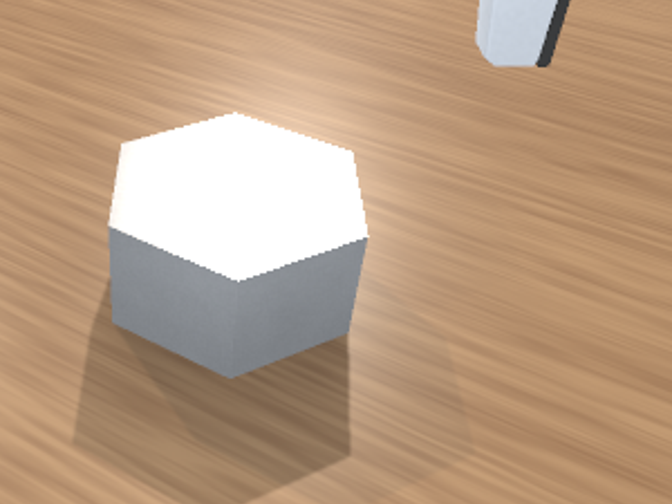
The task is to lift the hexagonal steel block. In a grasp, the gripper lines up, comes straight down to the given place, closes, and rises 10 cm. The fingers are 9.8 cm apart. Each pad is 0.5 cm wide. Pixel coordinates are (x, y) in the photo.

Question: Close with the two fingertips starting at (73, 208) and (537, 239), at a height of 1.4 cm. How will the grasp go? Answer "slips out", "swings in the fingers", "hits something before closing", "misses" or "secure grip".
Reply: secure grip
